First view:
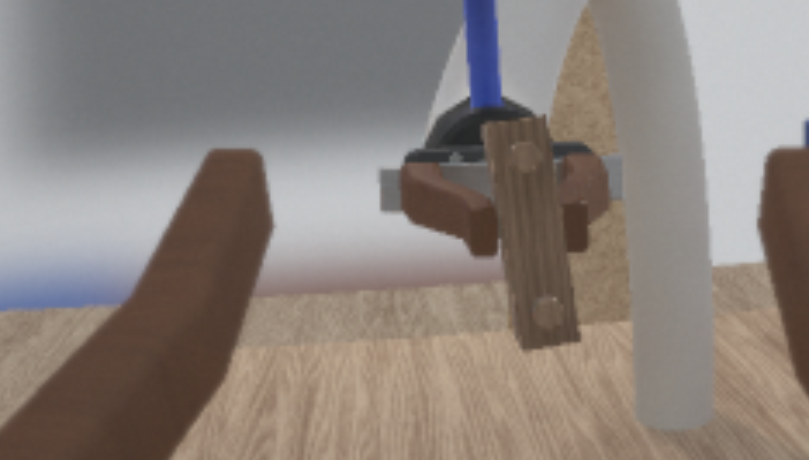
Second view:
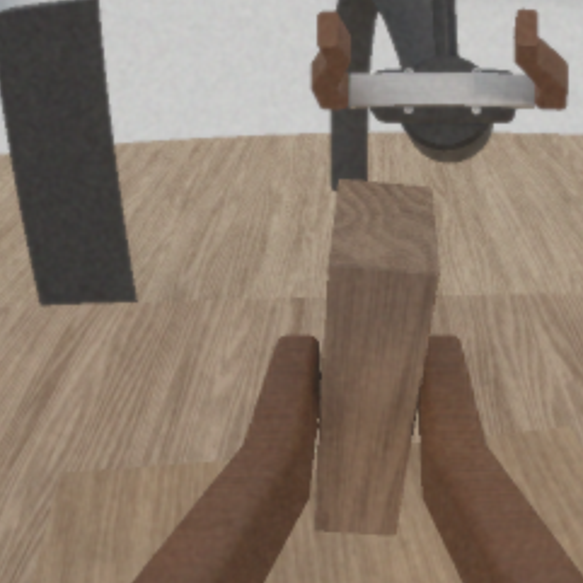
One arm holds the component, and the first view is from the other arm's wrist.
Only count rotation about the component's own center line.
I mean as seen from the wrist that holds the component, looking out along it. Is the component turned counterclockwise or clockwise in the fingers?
Clockwise
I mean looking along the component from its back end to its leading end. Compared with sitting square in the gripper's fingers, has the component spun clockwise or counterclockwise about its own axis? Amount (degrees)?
6° clockwise
